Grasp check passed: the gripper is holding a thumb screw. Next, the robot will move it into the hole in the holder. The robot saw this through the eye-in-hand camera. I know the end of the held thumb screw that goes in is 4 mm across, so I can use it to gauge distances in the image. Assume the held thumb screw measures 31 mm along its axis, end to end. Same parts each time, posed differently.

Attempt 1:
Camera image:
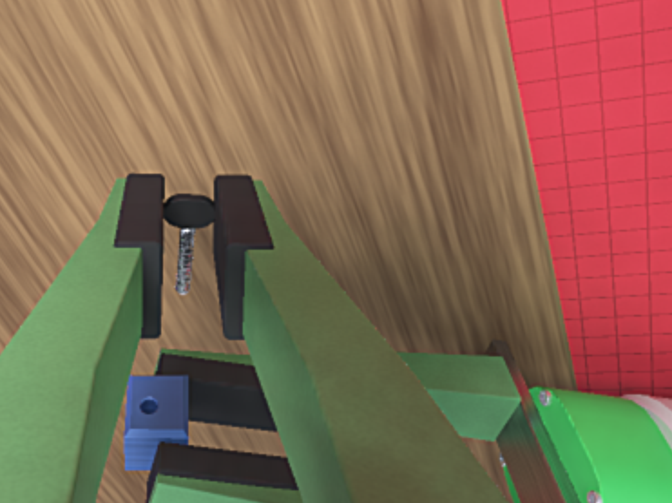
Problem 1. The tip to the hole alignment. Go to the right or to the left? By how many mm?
8.9 mm left

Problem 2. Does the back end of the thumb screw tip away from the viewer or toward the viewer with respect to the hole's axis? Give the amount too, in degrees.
0°

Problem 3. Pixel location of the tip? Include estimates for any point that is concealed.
(182, 288)

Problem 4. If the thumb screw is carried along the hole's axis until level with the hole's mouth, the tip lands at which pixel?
(179, 407)

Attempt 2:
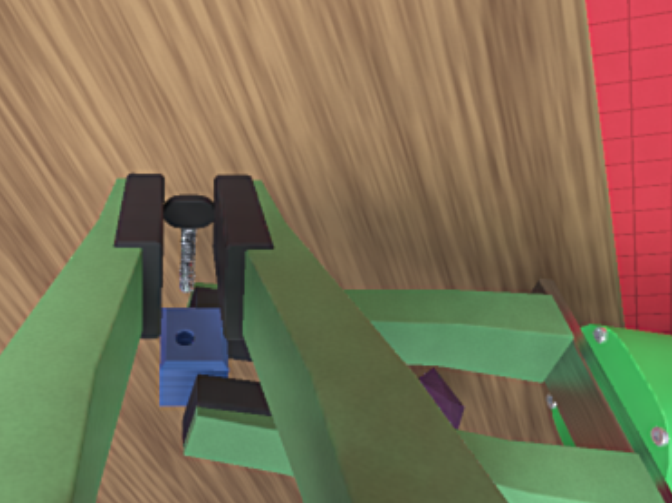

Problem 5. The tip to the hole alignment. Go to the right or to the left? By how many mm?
0.0 mm

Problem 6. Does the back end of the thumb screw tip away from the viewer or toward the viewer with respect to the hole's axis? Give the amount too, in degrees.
0°

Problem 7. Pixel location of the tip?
(186, 287)

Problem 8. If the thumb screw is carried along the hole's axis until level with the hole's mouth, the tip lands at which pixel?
(185, 337)
